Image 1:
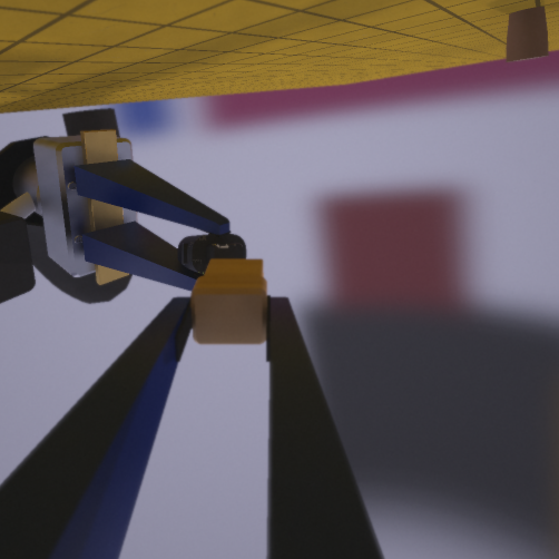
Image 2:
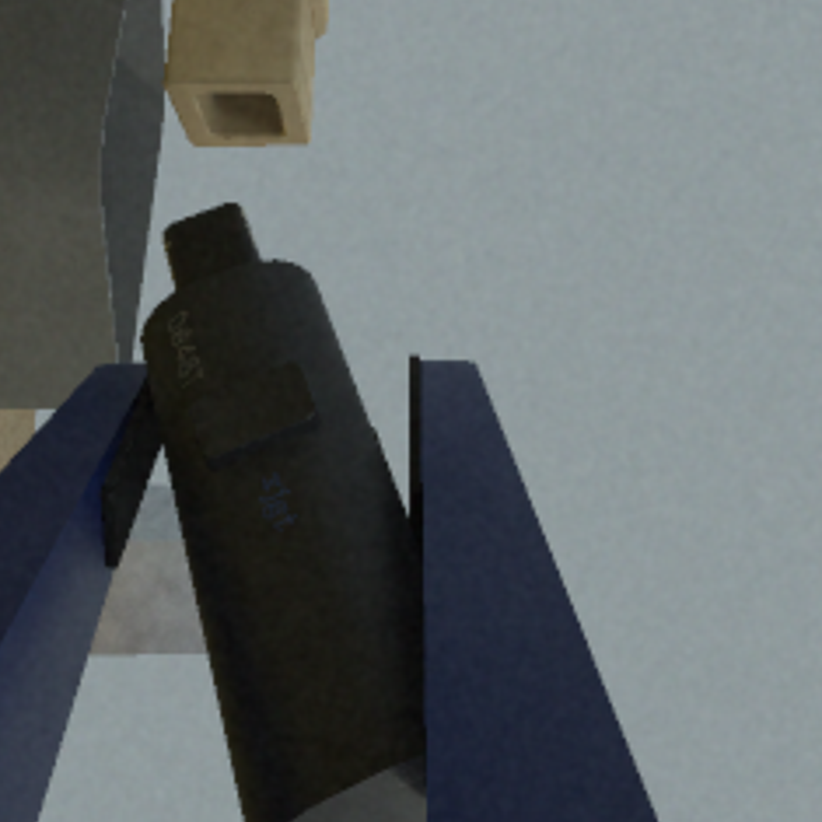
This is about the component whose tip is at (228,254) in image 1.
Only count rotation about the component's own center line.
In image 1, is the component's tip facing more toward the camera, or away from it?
toward

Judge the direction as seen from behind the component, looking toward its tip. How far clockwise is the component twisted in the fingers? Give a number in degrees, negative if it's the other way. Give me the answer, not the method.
-8

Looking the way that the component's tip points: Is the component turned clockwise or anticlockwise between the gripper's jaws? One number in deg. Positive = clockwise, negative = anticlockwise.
-8

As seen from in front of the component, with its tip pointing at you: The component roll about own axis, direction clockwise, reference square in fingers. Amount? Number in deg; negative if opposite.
8
